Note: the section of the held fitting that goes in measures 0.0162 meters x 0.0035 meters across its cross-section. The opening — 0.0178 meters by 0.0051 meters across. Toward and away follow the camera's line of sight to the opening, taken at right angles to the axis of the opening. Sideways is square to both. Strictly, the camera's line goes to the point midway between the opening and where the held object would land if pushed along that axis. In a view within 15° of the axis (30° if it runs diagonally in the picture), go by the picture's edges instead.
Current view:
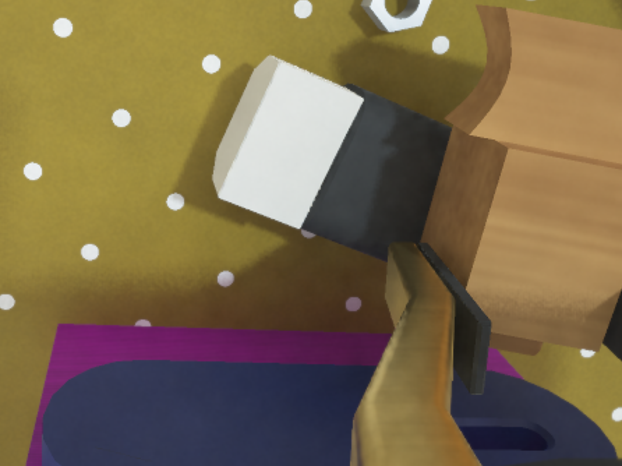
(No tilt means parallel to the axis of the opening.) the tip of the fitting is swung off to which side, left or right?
left

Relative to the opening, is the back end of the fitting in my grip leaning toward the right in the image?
Yes

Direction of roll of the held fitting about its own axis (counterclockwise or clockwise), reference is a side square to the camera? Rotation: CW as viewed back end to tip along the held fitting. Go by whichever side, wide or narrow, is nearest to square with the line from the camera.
Counterclockwise

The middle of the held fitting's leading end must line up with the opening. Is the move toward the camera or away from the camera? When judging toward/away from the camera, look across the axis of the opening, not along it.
Toward

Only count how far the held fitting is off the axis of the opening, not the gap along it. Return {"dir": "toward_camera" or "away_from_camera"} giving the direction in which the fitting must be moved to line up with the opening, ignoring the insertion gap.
{"dir": "toward_camera"}

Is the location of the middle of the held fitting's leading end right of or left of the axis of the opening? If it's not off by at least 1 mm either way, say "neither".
Left

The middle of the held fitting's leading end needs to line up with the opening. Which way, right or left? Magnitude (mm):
Right, 2.8 mm

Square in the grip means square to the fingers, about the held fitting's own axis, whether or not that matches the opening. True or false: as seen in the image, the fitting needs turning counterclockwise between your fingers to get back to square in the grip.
True

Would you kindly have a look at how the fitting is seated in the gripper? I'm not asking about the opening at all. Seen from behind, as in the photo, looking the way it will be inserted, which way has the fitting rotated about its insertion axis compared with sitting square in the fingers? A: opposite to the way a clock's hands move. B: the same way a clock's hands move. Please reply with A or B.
B

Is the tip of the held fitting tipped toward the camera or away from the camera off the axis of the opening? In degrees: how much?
Toward, 3°

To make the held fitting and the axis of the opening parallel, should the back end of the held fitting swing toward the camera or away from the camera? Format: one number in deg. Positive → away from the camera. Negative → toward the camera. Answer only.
-3

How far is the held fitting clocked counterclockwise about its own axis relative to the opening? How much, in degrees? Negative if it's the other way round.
-7

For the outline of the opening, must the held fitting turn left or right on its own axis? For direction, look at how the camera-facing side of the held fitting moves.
Right

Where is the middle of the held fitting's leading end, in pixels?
[485, 341]

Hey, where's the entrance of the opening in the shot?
[487, 433]

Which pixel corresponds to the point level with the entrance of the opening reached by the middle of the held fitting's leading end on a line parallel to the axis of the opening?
[473, 400]

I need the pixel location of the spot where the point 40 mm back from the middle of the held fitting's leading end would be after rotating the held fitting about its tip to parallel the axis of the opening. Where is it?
[540, 81]

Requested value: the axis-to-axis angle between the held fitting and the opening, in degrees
6°
